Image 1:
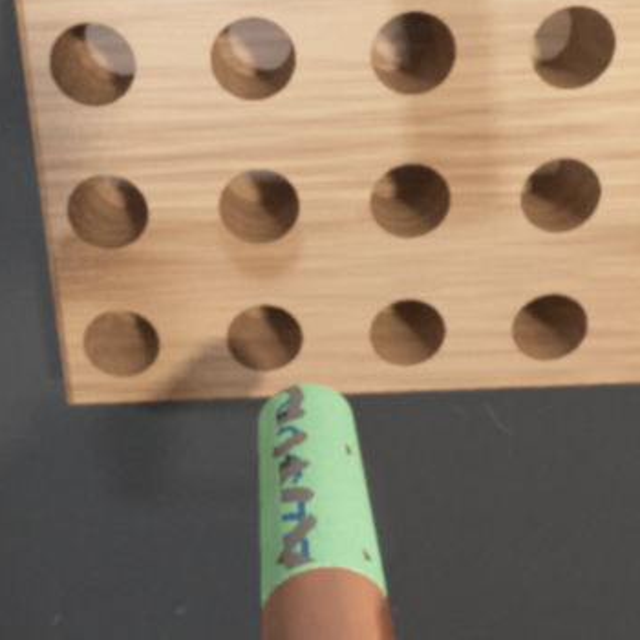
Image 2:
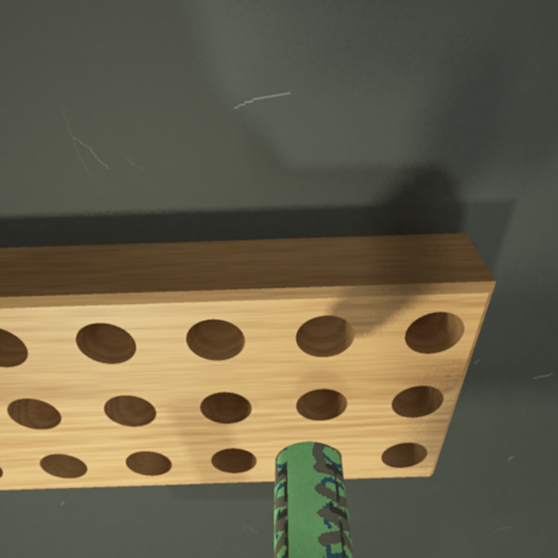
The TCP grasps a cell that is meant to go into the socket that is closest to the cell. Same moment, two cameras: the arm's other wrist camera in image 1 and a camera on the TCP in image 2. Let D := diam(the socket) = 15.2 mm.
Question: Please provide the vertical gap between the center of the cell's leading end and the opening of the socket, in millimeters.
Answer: 30.4
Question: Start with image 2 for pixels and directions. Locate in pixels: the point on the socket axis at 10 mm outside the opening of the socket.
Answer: [329, 366]
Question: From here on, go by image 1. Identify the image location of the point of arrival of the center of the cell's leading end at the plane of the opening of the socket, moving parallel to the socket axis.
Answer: [296, 308]
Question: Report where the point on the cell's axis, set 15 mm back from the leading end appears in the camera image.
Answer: [314, 505]
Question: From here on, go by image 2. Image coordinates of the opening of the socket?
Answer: [325, 337]
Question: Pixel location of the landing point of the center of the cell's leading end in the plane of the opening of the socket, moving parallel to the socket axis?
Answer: [300, 355]
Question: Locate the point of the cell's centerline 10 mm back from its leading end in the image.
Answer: [310, 505]
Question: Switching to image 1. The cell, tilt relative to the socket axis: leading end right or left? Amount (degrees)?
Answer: 1.0 degrees left
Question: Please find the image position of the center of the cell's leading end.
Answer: [305, 421]
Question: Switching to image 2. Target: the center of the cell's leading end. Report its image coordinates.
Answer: [308, 460]
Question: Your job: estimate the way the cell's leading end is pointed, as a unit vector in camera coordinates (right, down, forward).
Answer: [0.00, -0.59, 0.81]
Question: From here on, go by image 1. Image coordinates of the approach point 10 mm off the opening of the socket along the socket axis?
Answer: [264, 371]
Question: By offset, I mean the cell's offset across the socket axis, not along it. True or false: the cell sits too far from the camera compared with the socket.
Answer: False
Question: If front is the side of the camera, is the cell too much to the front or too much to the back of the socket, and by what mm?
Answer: Too much to the front, 6.3 mm.
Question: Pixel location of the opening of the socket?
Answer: [264, 338]
